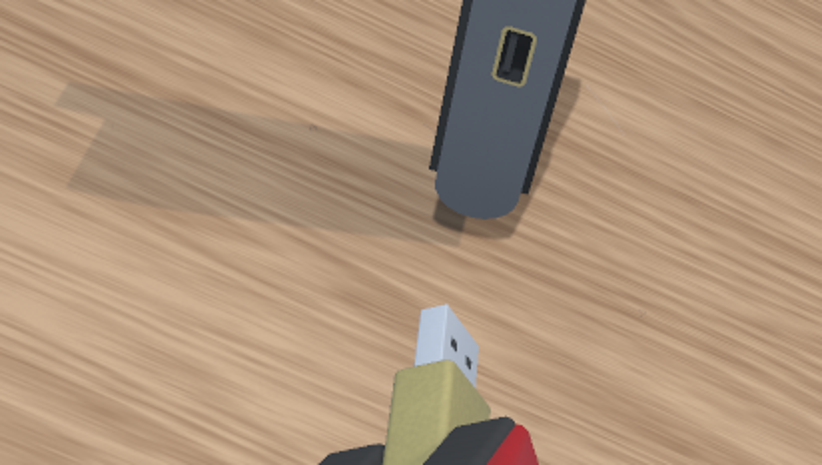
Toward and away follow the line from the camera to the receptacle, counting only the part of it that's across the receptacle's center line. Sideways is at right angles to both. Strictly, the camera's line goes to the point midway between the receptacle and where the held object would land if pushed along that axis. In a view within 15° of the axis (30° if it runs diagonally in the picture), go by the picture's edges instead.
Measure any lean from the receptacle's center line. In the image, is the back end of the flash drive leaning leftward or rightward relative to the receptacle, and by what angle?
Rightward, 6°

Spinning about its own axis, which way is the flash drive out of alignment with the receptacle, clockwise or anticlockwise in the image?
It's out anticlockwise.
